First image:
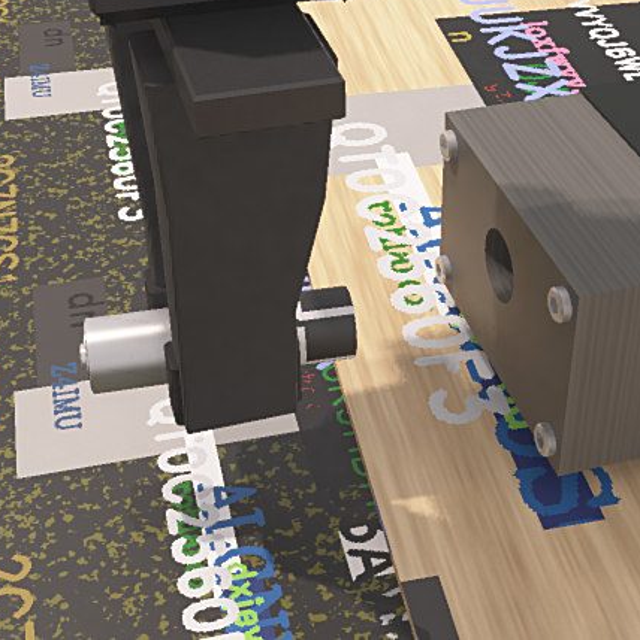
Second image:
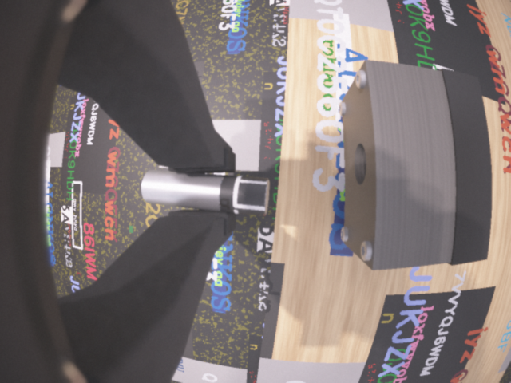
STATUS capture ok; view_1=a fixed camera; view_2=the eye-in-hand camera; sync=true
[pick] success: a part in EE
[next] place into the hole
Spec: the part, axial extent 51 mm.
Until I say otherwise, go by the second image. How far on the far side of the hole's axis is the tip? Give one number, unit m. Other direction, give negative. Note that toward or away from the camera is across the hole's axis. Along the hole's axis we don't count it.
-0.0035
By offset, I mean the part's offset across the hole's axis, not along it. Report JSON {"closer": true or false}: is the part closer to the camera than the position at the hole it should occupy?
{"closer": true}
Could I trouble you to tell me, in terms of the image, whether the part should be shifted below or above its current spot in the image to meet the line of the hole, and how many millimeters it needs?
Above, 12.7 mm
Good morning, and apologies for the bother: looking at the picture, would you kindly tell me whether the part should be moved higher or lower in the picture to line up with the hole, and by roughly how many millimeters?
Higher, by 12.7 mm
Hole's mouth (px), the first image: [498, 265]
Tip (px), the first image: [350, 321]
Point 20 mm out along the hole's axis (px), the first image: [409, 281]
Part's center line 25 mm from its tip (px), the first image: [222, 338]
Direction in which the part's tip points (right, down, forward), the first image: [0.97, -0.12, 0.21]
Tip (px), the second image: [267, 197]
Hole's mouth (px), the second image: [359, 164]
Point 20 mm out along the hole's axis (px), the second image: [310, 163]
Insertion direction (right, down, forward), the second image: [0.99, 0.00, -0.13]
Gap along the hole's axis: 0.0363 m
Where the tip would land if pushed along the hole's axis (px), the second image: [362, 197]
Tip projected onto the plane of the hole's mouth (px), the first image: [523, 289]
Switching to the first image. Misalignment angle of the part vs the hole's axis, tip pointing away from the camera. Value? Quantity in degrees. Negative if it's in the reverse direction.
-4
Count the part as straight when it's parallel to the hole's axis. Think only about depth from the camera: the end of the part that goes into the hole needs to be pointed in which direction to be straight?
Away from the camera
